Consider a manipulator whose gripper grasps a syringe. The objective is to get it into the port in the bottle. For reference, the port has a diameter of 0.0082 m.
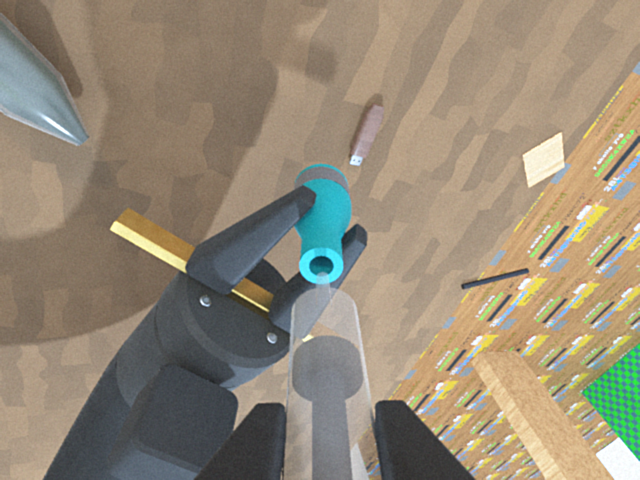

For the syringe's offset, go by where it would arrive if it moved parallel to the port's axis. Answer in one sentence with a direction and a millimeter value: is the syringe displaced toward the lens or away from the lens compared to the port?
It is displaced 2.5 mm away from the lens.
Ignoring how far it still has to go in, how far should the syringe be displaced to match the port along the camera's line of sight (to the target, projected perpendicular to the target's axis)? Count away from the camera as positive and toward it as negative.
-2.5 mm
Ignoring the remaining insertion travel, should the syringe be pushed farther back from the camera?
No.
